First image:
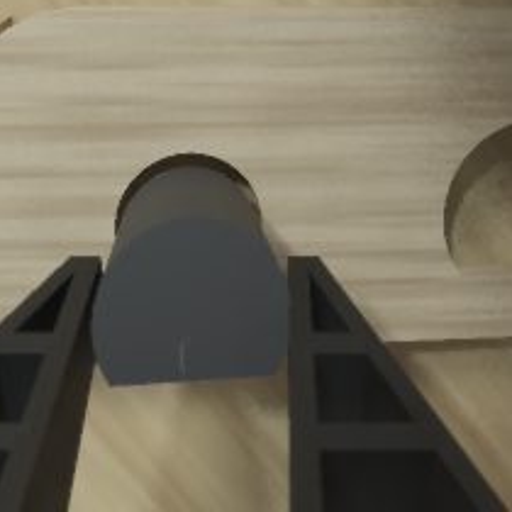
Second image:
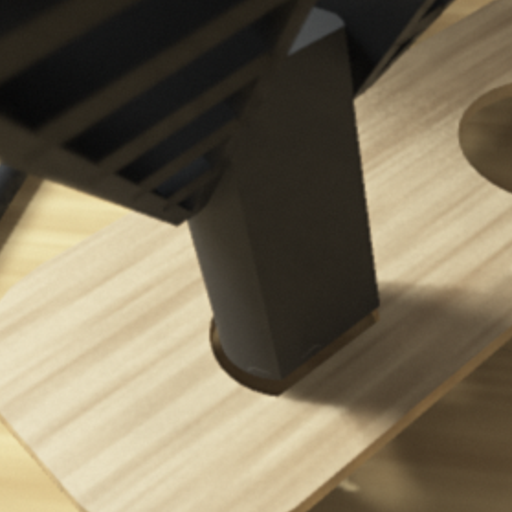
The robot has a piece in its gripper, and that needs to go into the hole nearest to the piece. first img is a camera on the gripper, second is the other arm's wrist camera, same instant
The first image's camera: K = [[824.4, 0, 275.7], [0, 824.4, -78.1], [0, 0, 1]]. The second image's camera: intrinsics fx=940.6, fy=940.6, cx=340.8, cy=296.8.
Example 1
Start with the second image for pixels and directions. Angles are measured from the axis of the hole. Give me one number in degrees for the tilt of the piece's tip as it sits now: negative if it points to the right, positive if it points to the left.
-5.9°
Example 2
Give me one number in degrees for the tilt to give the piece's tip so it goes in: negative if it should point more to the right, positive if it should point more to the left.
+5.9°
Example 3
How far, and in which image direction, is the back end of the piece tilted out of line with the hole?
5.9° to the left
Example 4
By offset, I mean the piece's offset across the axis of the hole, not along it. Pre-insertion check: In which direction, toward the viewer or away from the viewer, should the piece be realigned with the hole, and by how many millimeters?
Away from the viewer, 0.9 mm
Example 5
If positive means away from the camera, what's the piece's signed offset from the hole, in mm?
-0.9 mm
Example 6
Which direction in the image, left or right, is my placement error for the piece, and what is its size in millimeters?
Right, 0.8 mm
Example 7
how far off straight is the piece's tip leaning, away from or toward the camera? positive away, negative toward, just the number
-8.9°
